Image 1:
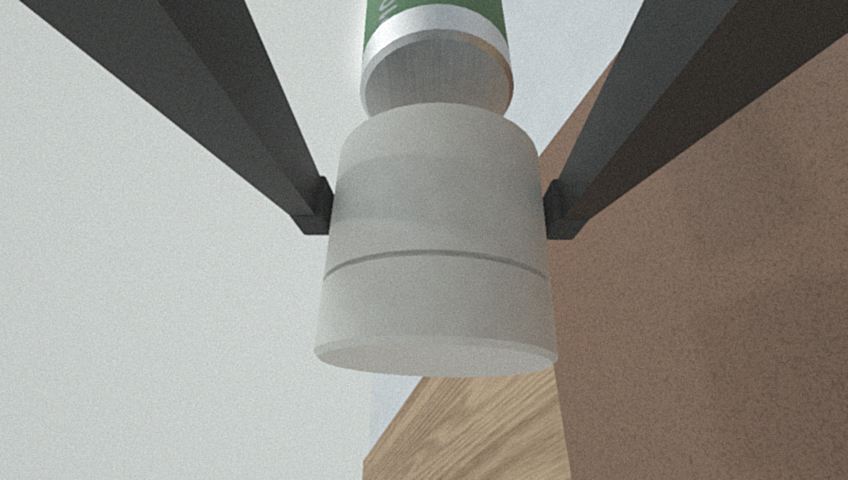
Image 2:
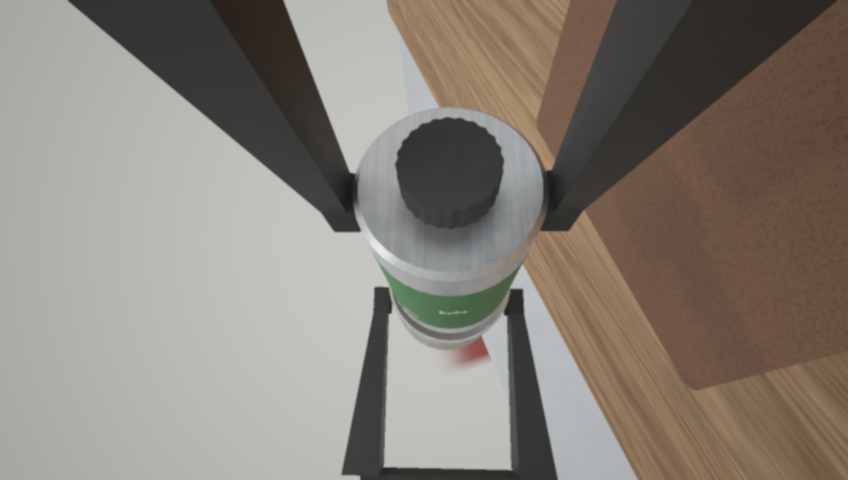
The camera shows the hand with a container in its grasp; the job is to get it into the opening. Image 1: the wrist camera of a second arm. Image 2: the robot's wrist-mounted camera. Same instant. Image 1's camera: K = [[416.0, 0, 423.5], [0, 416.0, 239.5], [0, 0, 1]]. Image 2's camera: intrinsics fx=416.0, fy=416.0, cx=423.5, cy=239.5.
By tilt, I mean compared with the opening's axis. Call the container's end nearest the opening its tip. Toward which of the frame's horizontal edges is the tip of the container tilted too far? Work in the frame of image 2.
Toward the bottom edge

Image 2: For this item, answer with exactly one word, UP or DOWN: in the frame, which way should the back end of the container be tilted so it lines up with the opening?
DOWN

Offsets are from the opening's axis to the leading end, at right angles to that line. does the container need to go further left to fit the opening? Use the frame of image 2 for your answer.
no

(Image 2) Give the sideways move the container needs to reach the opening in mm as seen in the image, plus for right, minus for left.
+1 mm

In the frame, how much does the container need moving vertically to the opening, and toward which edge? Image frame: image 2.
4 mm, toward the top edge

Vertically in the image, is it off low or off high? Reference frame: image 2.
Low

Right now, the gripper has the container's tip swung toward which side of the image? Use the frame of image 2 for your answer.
Right

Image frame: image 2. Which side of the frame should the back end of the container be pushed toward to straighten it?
Right

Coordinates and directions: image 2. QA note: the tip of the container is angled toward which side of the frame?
Right
